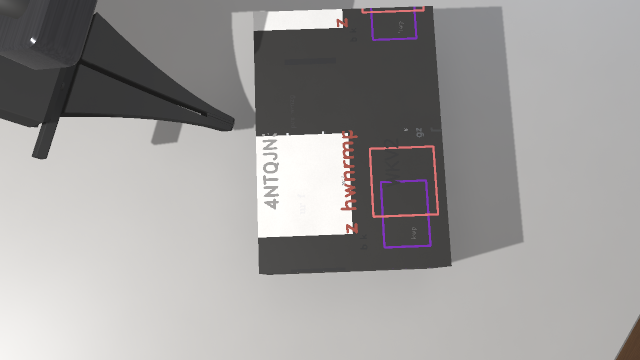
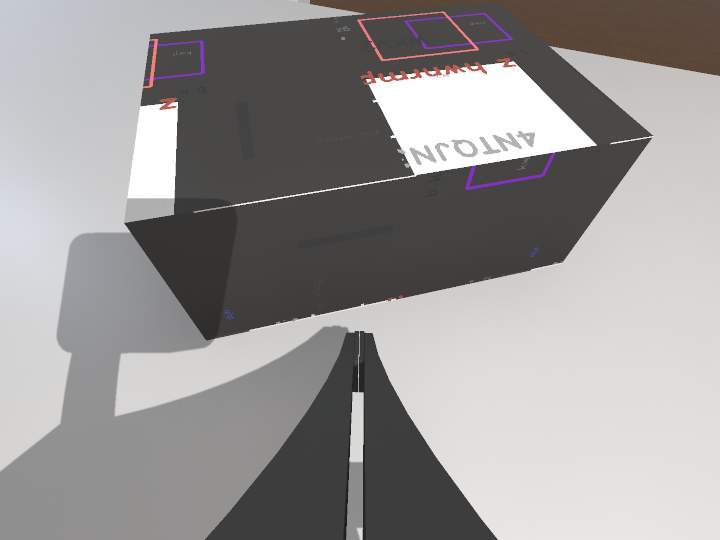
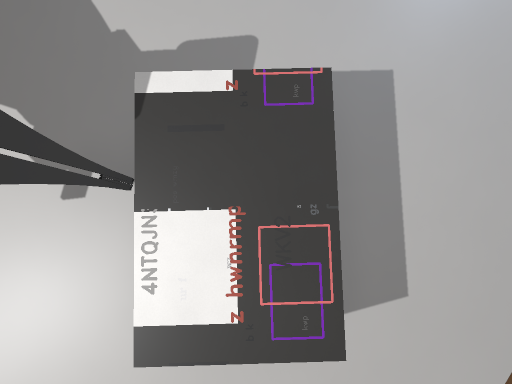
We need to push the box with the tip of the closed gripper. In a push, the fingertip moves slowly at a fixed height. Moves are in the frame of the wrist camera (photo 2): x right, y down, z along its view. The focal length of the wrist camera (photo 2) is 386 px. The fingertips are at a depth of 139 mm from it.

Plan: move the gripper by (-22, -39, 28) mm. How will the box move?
It slides, and turns clockwise by about 15° (seen from above).

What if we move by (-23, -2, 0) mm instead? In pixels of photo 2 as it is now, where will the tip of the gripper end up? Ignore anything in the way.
(296, 340)

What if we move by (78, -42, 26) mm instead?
(541, 233)

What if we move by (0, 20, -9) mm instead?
(359, 408)

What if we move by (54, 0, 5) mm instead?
(504, 342)

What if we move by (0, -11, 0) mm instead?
(359, 315)

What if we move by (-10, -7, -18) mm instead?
(328, 332)
